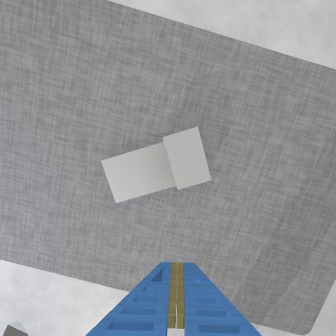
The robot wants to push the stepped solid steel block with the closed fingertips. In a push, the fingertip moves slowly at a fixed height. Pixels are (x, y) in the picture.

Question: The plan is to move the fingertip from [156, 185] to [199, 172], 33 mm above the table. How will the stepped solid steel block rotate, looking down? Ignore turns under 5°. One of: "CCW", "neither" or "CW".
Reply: CCW
